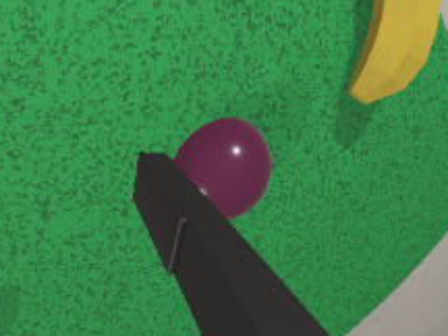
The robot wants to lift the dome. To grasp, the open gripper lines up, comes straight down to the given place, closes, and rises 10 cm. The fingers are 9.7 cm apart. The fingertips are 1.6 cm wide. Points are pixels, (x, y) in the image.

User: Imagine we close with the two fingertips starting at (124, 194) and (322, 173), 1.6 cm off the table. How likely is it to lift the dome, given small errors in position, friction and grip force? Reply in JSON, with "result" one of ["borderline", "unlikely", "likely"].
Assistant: {"result": "borderline"}
